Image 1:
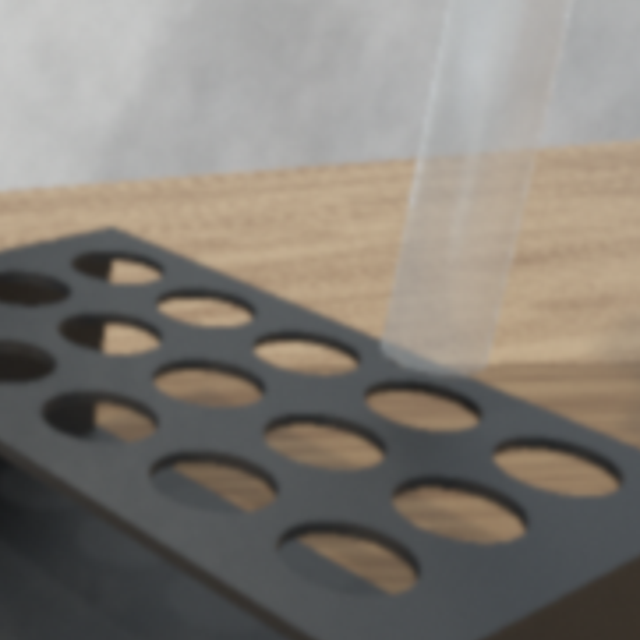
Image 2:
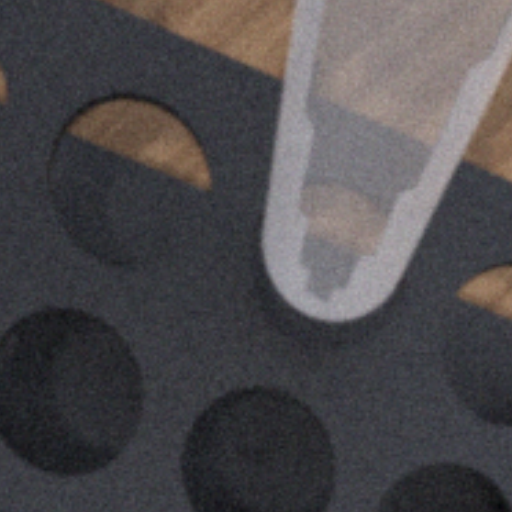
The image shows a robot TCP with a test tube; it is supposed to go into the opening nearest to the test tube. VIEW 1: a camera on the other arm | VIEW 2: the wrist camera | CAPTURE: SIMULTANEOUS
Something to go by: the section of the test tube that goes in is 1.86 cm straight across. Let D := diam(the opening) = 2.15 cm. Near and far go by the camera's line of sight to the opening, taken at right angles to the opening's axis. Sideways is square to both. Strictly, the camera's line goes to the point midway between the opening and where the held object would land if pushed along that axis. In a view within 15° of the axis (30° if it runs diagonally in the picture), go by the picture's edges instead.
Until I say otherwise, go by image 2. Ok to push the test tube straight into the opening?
Yes. It's lined up and straight, so push it straight in.
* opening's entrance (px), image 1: (422, 404)
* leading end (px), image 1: (432, 358)
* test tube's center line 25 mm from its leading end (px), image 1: (460, 228)
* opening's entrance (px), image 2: (327, 265)
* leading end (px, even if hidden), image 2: (334, 244)
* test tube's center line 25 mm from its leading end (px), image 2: (355, 177)
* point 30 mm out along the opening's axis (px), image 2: (352, 189)
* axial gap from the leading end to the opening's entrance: 9.3 mm
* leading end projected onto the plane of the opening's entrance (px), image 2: (327, 265)
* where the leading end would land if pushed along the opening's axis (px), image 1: (422, 404)
